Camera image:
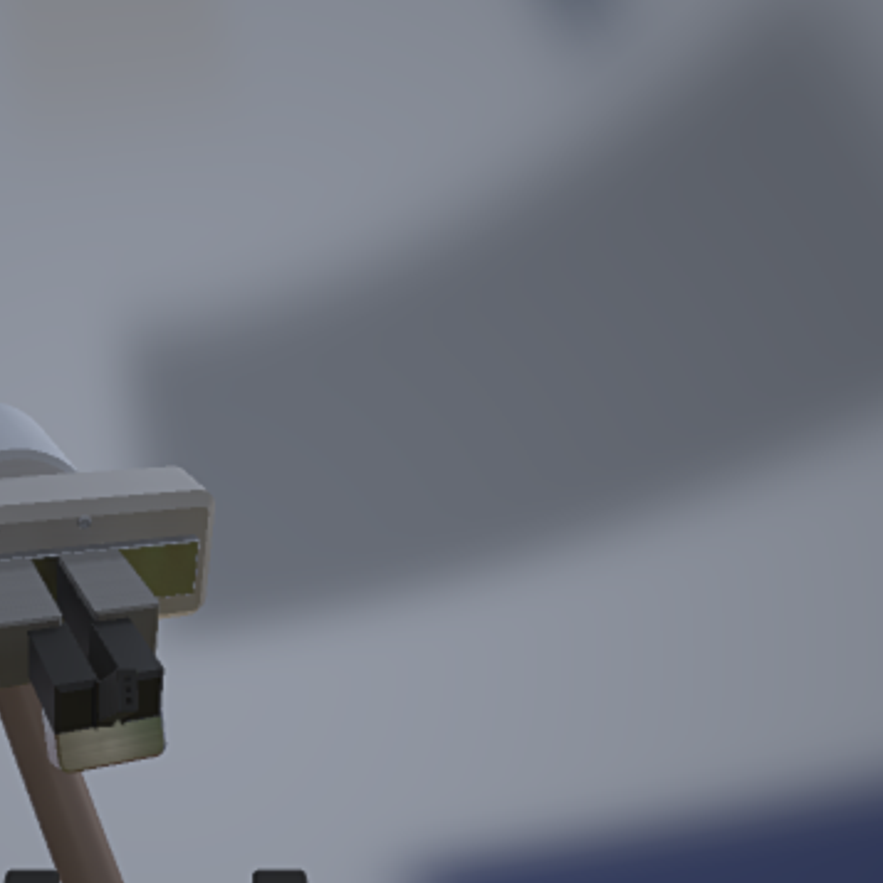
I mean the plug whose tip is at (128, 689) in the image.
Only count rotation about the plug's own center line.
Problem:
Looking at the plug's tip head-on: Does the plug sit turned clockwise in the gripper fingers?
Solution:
yes
